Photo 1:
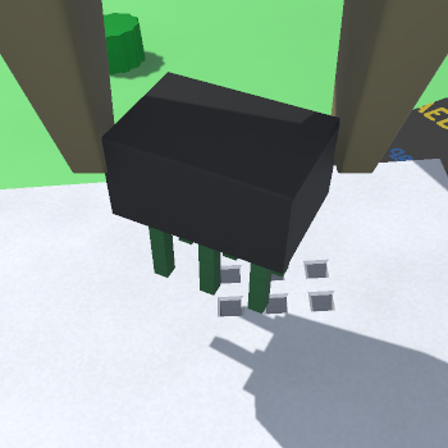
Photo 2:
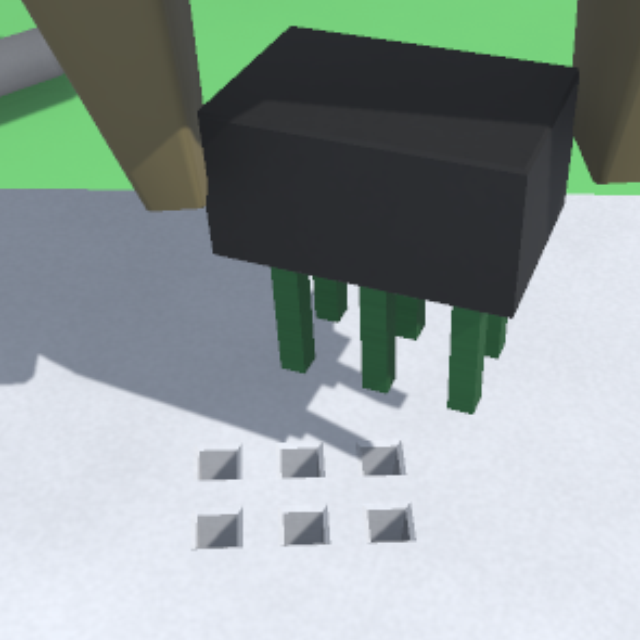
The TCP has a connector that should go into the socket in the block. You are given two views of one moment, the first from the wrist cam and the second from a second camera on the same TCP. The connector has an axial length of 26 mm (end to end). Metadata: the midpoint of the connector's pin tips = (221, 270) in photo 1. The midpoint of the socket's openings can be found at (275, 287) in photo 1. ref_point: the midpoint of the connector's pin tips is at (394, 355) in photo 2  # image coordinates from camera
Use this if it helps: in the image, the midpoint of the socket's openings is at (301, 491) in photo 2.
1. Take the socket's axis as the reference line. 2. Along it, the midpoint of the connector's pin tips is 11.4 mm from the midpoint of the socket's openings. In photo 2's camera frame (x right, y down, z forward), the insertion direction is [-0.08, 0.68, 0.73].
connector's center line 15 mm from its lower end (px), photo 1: (222, 196)
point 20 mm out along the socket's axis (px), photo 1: (273, 196)
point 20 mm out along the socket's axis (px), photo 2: (306, 337)
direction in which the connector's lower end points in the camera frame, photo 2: [0.01, 0.72, 0.69]
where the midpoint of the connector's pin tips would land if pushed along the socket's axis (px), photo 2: (384, 437)
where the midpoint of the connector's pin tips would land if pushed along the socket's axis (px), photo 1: (227, 317)
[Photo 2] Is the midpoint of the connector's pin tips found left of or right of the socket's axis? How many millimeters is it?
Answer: 7.7 mm right
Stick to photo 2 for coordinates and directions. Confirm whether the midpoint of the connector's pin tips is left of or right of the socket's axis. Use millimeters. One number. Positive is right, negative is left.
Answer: 7.7
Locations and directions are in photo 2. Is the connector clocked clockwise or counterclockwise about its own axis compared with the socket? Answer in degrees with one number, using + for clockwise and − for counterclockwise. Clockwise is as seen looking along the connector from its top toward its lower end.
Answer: 26
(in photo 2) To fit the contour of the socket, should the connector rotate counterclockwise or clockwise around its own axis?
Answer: counterclockwise
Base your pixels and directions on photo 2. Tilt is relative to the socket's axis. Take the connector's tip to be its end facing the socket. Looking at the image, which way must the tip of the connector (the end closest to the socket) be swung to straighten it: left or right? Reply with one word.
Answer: left
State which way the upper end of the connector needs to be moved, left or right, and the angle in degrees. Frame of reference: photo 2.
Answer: Right, 5 degrees
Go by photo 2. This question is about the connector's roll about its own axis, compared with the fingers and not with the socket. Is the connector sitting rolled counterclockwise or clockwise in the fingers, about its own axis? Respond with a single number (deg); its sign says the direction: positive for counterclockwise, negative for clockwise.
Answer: -26
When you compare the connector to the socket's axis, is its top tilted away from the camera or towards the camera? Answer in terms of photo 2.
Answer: away
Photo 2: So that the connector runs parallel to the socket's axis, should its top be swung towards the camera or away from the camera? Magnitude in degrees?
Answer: 3° towards
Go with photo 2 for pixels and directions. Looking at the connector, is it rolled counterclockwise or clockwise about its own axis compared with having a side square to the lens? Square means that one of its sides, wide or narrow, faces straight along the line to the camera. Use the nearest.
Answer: clockwise
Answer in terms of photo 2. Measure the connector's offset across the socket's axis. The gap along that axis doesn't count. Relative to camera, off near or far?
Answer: Far
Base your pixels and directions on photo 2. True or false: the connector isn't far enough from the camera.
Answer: False
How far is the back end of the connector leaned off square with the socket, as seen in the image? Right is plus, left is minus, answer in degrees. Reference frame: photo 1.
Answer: 5°
